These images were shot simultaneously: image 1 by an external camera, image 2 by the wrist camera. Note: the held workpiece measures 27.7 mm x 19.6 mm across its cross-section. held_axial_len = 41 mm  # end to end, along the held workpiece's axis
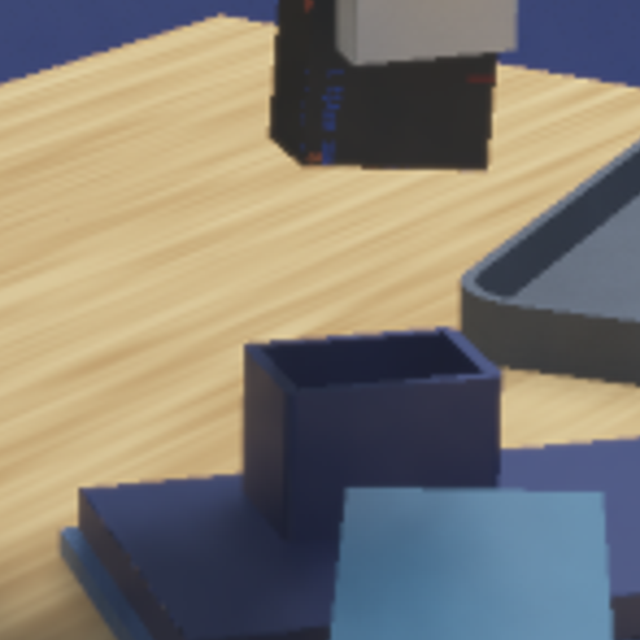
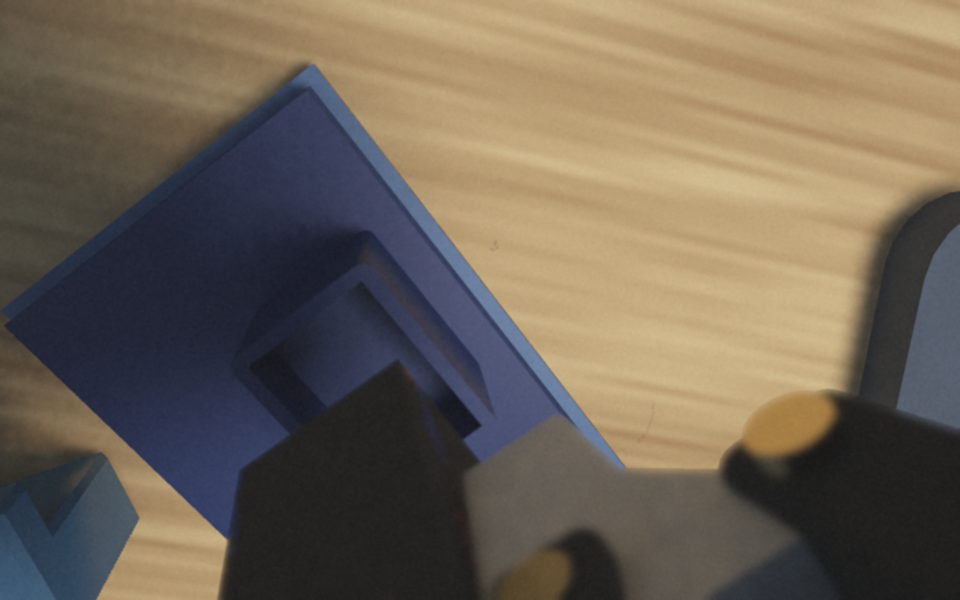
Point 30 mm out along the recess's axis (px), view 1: (375, 161)
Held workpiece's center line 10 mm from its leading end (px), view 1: (382, 87)
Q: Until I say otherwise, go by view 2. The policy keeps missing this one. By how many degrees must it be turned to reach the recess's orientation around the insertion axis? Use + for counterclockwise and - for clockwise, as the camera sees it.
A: 2°
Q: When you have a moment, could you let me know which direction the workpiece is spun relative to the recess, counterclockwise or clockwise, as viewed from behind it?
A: Clockwise
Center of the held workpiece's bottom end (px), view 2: (398, 503)
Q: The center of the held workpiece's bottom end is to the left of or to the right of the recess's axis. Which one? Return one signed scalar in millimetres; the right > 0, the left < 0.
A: 3.7
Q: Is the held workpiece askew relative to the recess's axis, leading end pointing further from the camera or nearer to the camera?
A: Nearer
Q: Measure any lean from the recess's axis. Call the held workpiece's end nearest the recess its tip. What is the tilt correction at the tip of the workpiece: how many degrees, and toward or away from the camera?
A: 2° away from the camera
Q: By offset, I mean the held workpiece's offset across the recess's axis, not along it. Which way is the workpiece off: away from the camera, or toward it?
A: toward
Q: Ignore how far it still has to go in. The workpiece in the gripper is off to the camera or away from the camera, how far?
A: To the camera, 1.1 mm.
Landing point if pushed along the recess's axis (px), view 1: (373, 351)
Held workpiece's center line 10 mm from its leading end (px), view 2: (408, 563)
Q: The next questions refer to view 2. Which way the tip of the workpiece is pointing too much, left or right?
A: It points too much to the left.
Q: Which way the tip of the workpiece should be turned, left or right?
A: It should be turned to the right.
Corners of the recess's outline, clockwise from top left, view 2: (247, 367), (361, 281), (482, 425), (374, 503)
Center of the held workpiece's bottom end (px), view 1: (377, 155)
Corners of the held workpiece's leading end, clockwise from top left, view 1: (267, 138), (450, 143), (488, 171), (300, 167)
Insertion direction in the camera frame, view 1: [-0.04, 0.96, 0.29]
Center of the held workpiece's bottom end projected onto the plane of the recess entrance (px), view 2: (394, 389)
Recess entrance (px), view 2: (368, 397)
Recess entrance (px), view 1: (371, 359)
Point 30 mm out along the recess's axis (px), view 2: (363, 514)
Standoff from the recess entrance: 29.9 mm
